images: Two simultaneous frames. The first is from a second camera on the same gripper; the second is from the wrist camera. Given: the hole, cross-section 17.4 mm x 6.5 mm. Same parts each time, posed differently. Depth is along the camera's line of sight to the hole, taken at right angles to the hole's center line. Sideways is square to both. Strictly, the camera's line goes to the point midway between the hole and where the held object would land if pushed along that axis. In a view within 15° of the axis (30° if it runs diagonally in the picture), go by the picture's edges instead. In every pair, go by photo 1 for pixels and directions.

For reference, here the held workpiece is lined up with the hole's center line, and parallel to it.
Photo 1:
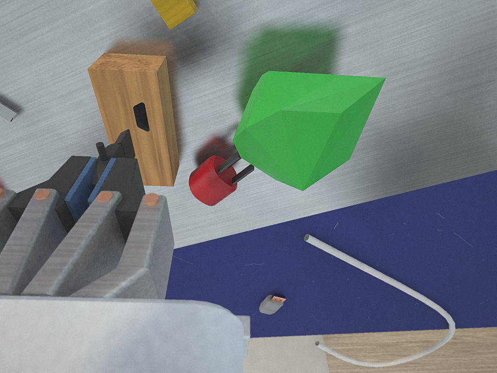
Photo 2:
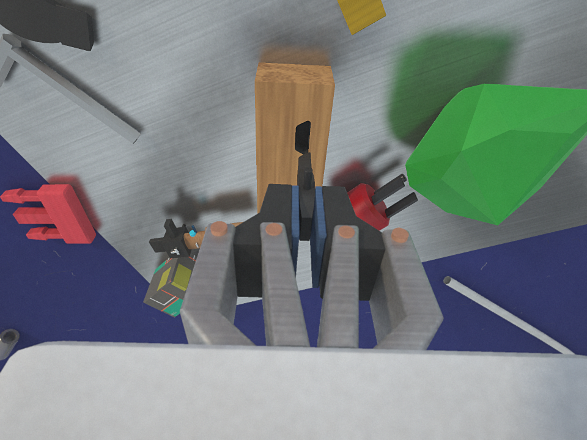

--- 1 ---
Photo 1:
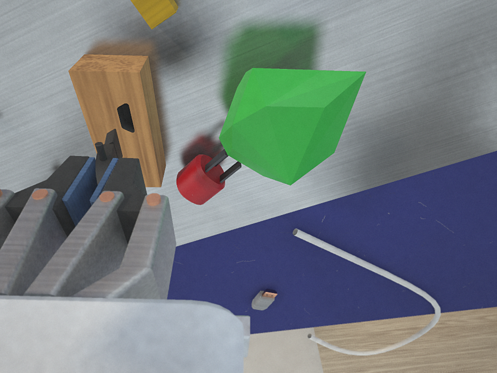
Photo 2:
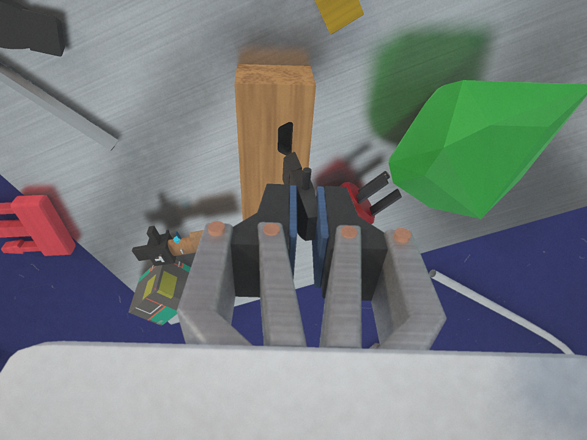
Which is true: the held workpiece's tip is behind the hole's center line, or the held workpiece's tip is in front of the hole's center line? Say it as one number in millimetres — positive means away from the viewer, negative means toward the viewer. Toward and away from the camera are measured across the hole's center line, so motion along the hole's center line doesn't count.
-0.3
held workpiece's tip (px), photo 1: (114, 142)
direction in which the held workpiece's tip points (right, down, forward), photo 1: [-0.22, -0.66, 0.72]

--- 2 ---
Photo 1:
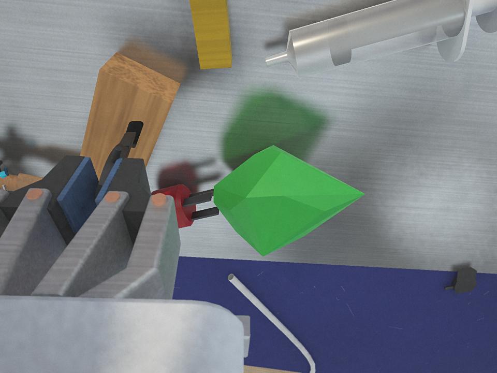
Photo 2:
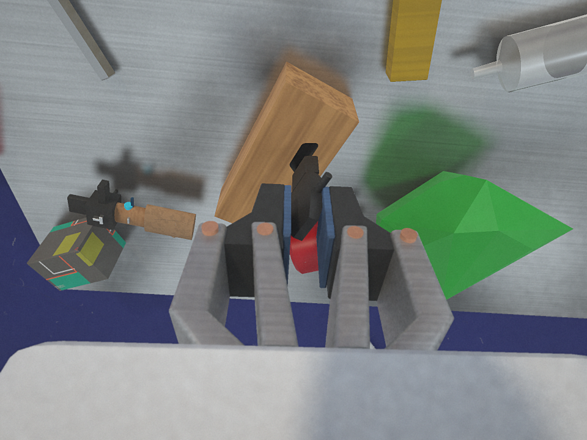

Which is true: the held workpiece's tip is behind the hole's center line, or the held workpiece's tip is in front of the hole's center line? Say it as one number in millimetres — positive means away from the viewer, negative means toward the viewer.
-0.6
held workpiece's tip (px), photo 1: (127, 142)
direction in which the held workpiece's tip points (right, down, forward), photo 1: [0.00, -0.66, 0.75]
